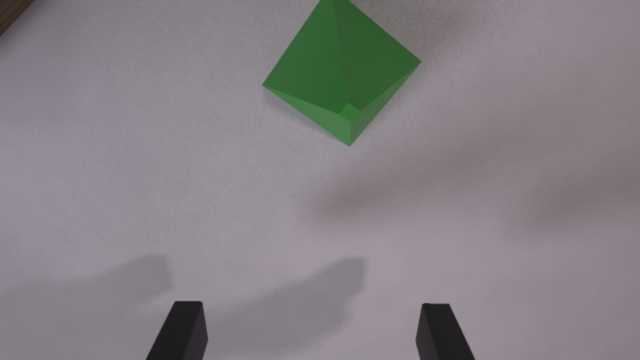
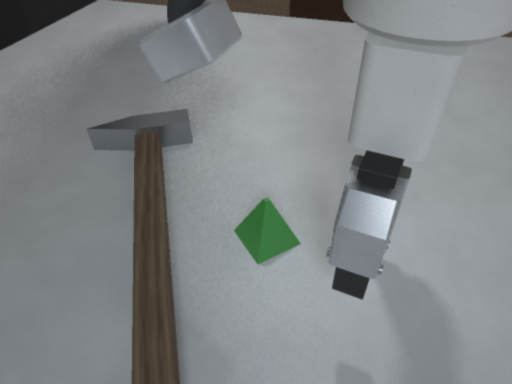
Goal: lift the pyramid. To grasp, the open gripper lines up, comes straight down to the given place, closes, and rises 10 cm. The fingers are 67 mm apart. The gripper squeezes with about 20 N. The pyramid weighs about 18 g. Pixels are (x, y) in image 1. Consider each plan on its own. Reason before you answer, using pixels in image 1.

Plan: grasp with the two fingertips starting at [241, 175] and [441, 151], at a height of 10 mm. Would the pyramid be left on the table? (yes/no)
Way in: clear.
The fingers overlap it by 2 mm from their tips.
They only catch its edge, so the first finger pushes it aside.
Answer: yes

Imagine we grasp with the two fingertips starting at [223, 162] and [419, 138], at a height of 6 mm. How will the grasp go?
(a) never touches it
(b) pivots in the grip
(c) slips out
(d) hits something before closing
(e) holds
Way in: clear.
The fingers overlap it by 12 mm from their tips.
They meet a corner or a slope.
That's too steep for friction to hold.
Answer: c

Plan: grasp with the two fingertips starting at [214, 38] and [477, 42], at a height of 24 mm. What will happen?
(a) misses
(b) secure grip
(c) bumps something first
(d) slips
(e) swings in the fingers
Way in: clear.
The fingers overlap it by 10 mm from their tips.
They meet a corner or a slope.
That's too steep for friction to hold.
Answer: d

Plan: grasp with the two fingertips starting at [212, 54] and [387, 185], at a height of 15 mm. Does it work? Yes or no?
Way in: clear.
The fingers overlap it by 11 mm from their tips.
Width at the pads: 23 mm
Once gripped, the pads press on it about 25° from head-on.
Weight: about 18 g
Center of mass: [342, 82], 10 mm horizontally from the middle of where it's gripped
The pads can hold that.
Answer: Yes
